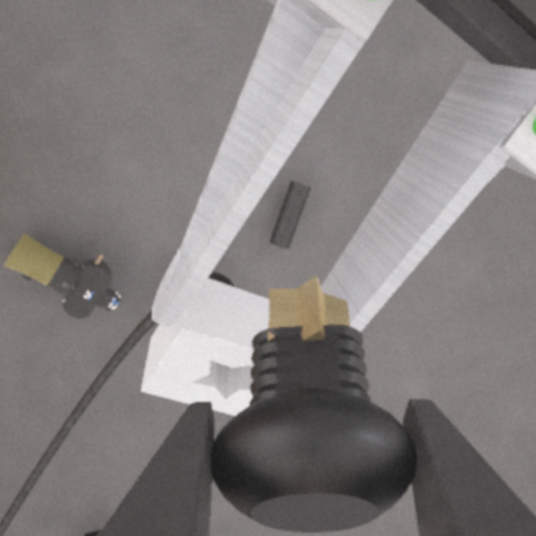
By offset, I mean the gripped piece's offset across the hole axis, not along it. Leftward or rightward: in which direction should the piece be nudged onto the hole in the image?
Leftward

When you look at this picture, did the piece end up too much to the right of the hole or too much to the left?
right

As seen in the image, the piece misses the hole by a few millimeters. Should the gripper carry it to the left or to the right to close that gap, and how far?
To the left, 15.8 mm

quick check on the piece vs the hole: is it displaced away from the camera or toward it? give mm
toward the camera, 38.4 mm

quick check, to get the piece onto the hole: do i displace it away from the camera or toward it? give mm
away from the camera, 38.4 mm
